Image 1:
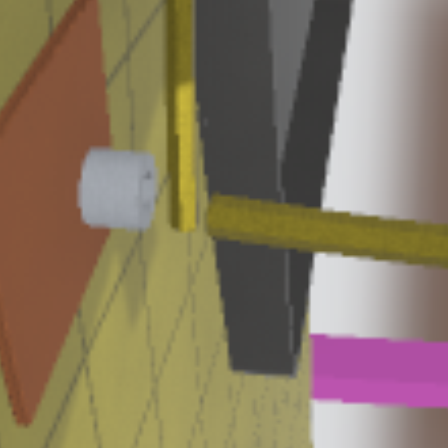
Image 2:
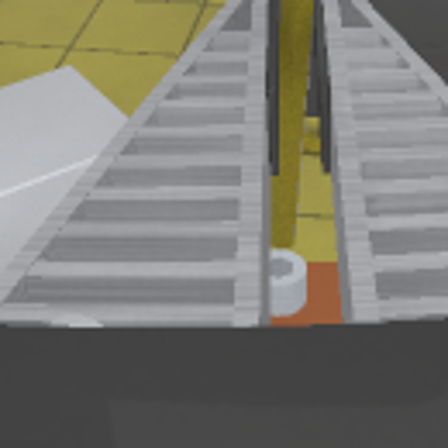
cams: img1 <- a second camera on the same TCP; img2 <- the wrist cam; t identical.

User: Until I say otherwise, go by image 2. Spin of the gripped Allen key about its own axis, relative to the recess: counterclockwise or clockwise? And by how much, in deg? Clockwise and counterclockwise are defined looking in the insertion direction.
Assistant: Hard to tell from this view: probably between 25° clockwise and 10° counterclockwise. A closer look or another angle would help.
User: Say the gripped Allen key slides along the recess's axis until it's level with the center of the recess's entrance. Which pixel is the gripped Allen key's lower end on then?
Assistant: (281, 277)
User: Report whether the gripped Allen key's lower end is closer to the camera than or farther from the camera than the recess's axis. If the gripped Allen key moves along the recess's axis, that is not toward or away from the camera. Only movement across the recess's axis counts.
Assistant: Closer
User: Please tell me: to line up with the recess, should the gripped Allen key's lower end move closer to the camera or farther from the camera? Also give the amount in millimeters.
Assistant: Farther, 2.8 mm
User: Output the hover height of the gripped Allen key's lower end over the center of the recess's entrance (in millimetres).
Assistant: 9.0 mm
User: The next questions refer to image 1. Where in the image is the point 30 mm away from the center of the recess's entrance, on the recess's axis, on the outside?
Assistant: (369, 210)
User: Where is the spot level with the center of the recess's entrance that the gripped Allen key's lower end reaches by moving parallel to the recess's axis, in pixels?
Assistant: (142, 208)
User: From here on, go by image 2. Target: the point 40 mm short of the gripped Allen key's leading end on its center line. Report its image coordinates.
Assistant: (294, 52)
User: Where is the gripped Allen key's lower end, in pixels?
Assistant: (280, 241)
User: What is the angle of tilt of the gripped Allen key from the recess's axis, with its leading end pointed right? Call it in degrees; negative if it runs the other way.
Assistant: -4
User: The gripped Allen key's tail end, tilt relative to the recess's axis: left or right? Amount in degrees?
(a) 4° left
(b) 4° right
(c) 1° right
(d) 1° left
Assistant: b
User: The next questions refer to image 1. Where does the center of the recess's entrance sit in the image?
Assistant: (147, 192)
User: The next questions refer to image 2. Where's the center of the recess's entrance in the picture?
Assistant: (278, 267)
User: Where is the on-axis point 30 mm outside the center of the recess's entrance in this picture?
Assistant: (275, 137)
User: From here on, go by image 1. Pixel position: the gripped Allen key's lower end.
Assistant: (208, 214)
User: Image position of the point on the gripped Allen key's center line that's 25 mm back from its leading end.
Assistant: (397, 240)
